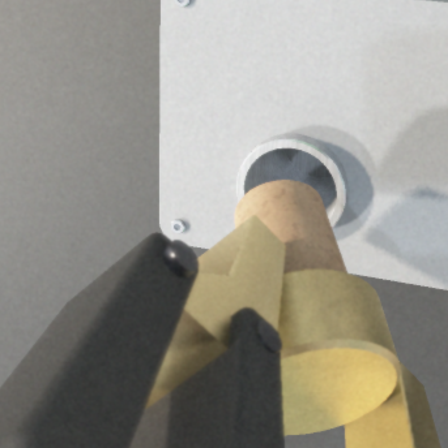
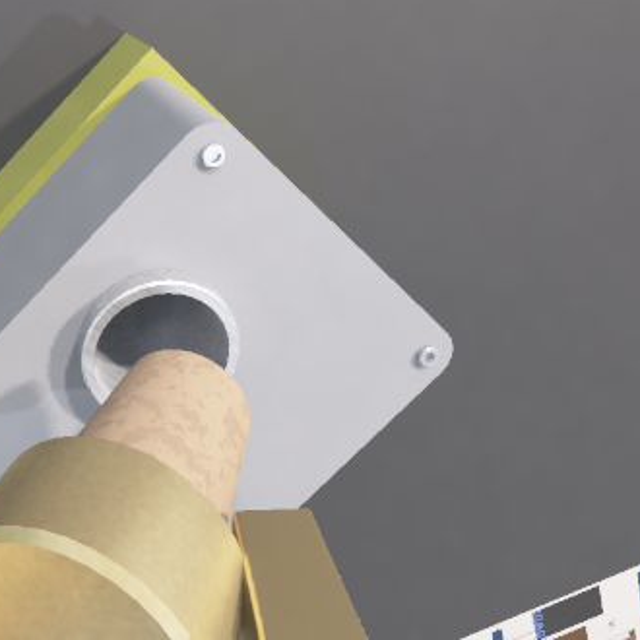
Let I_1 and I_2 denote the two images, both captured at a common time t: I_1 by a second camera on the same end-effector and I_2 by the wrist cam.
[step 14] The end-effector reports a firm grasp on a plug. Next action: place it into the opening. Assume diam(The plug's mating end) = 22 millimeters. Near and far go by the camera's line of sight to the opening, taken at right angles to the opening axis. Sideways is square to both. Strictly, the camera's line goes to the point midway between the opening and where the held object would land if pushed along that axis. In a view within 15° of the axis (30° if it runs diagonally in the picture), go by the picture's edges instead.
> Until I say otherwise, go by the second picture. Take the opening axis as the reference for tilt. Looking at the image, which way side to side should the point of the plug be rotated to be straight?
Left

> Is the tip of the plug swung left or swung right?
It's swung right.

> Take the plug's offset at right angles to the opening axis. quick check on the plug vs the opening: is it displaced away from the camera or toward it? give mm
away from the camera, 0.9 mm

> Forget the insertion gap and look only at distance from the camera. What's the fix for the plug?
Move it toward the camera.
